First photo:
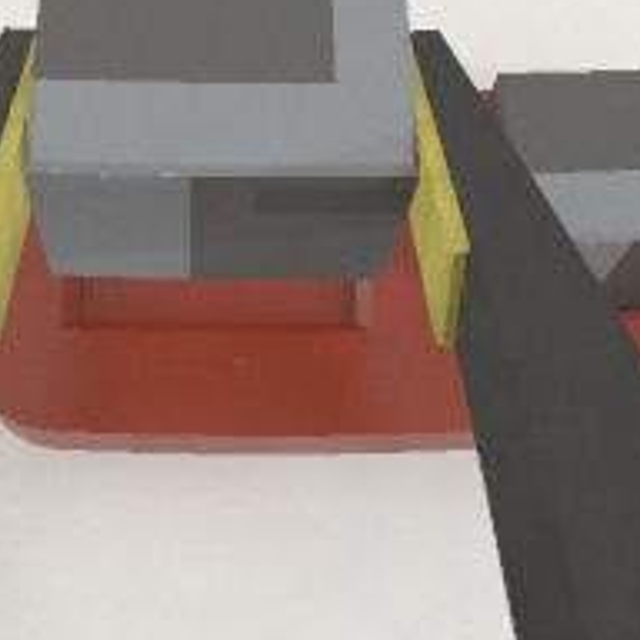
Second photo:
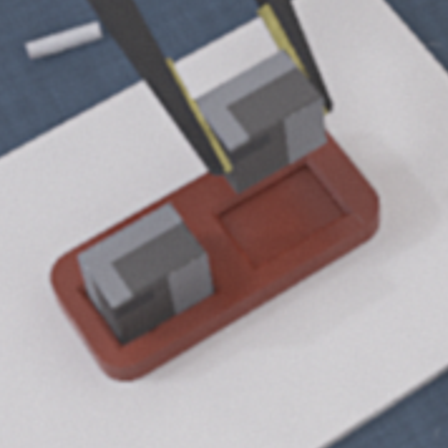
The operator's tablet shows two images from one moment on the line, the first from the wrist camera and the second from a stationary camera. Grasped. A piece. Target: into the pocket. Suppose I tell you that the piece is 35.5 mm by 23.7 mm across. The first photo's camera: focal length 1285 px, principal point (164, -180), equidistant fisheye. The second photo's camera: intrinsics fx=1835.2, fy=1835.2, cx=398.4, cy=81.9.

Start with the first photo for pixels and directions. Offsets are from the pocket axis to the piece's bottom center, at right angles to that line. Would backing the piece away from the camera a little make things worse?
No
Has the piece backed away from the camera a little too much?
No
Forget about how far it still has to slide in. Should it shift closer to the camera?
No
